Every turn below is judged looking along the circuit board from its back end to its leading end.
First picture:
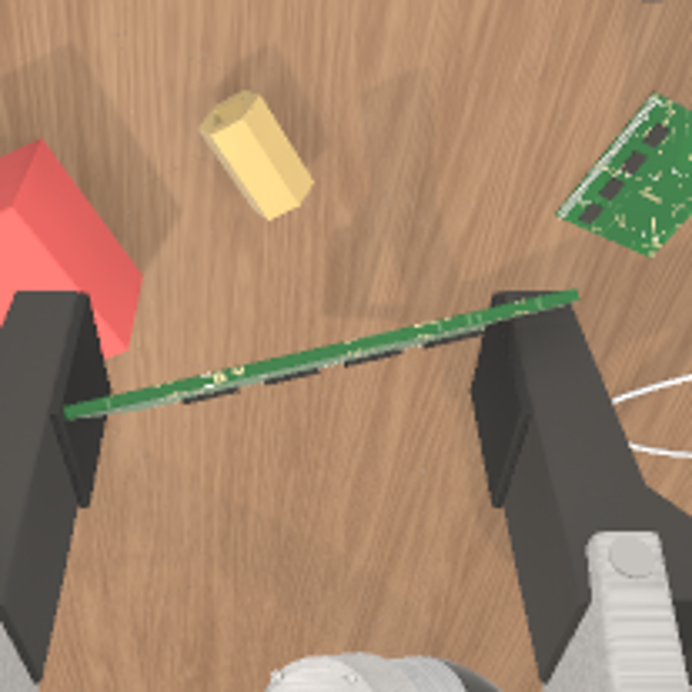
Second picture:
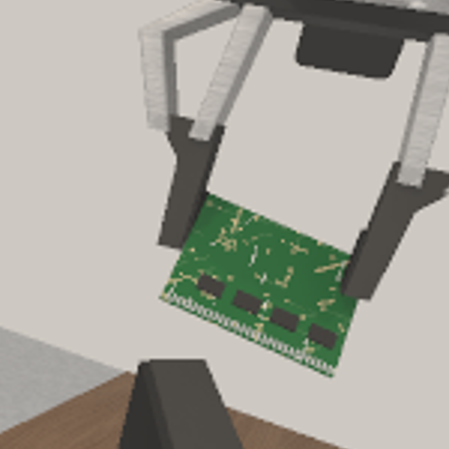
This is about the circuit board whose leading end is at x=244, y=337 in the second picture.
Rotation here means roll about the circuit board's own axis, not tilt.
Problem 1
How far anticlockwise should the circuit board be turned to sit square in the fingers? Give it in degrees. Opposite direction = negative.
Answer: -13.1
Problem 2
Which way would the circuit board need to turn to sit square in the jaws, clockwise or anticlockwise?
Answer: Clockwise
